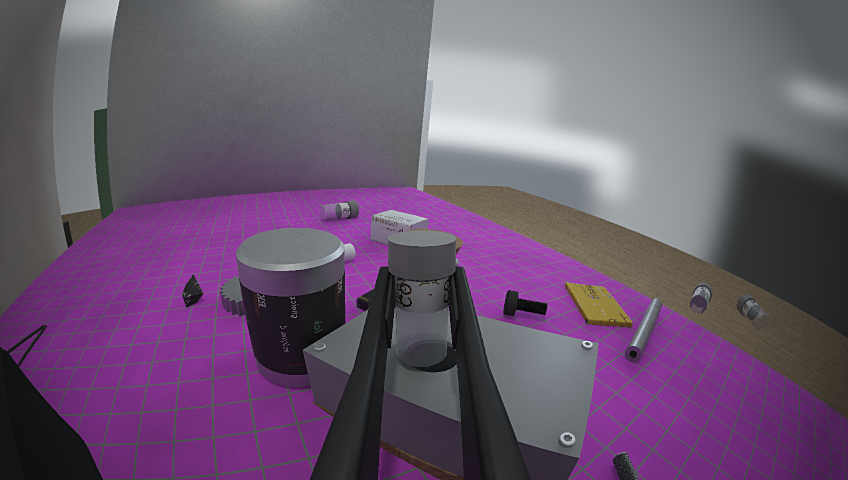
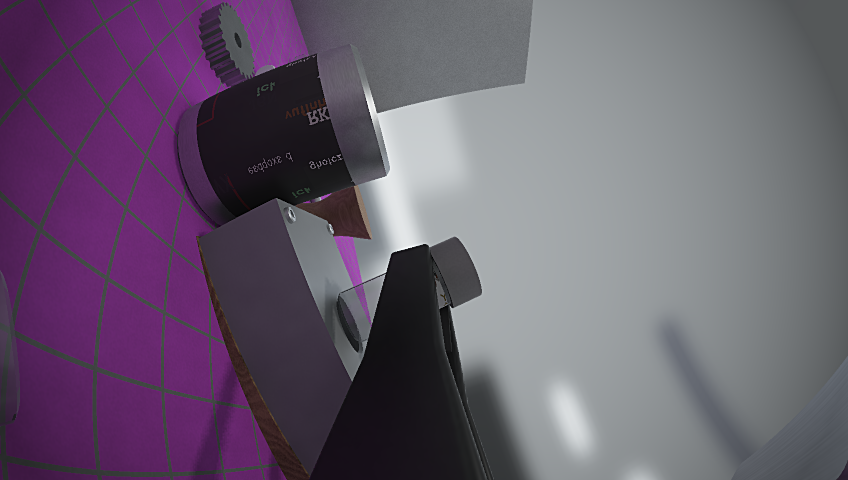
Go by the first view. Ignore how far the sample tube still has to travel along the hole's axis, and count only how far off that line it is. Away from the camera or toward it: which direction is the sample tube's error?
Toward the camera.

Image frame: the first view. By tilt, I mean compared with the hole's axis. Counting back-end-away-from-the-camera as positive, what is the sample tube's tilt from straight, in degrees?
2 degrees

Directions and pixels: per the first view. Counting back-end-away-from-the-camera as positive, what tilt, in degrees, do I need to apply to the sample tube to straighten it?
-2 degrees

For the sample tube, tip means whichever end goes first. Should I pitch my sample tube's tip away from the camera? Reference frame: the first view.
Yes.

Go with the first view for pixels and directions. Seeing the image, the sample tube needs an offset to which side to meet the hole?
The right
